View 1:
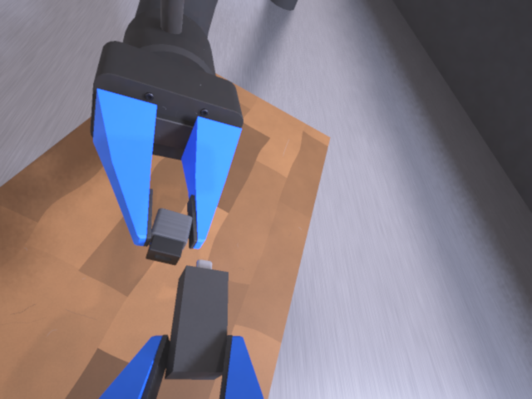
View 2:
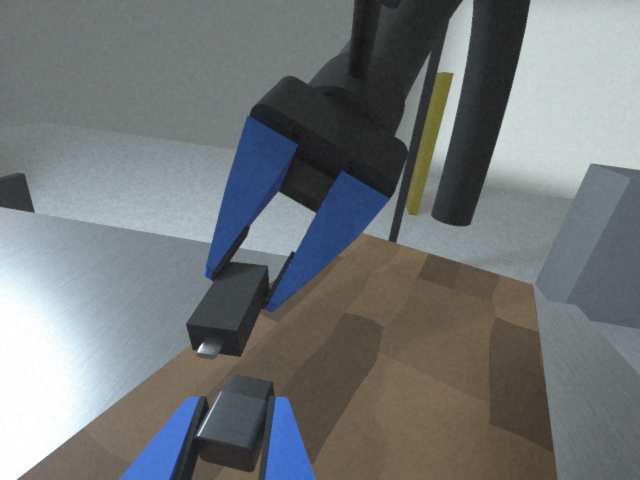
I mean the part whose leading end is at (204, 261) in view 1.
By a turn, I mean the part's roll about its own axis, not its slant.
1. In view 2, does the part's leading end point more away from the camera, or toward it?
toward
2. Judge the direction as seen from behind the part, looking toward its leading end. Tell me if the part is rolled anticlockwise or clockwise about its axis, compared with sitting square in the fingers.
clockwise
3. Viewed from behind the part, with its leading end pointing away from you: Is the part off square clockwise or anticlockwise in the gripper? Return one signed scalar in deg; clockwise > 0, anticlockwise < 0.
26
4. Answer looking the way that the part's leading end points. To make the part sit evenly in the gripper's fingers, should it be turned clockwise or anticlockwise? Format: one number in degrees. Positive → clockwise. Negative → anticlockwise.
-26
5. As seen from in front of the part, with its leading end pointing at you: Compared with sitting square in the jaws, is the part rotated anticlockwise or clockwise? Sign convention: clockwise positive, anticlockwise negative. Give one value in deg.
-26
